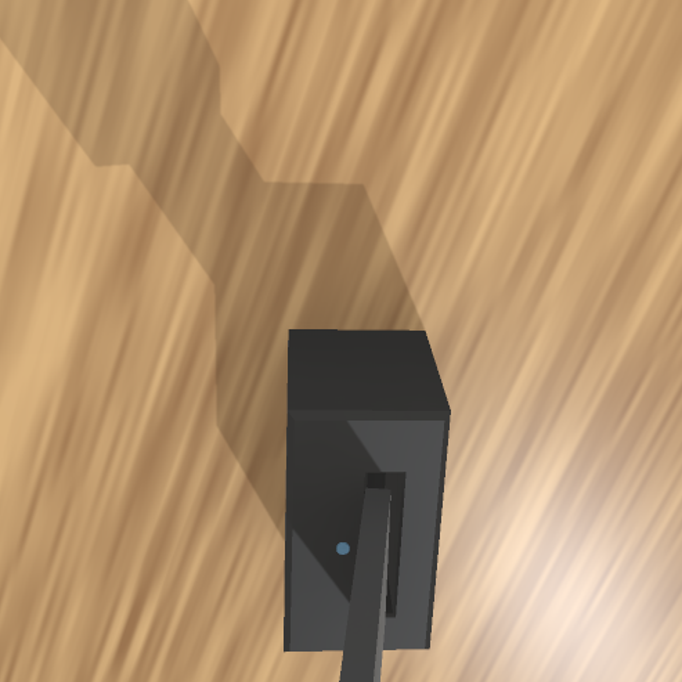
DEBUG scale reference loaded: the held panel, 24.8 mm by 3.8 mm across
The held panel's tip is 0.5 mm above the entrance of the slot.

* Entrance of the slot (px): (381, 547)
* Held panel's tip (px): (375, 556)
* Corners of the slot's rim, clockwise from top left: (367, 474), (403, 474), (393, 615), (360, 615)
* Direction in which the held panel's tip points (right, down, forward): [0.08, -0.34, 0.94]
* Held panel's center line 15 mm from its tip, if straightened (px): (384, 627)
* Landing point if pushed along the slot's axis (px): (375, 554)
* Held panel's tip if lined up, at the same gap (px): (381, 549)
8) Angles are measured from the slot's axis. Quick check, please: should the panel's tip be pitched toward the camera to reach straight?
Yes
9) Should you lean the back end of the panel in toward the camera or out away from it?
away
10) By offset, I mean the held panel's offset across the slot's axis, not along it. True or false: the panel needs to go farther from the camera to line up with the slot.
False
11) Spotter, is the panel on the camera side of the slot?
No
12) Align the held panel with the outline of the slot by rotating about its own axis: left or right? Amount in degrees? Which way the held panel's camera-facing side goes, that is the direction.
1.0° right
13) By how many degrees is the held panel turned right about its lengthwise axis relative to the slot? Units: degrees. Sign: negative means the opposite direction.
-1.0
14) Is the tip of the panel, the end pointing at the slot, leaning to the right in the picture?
Yes
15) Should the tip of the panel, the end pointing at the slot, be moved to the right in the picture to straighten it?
No
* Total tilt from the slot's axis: 8.8°
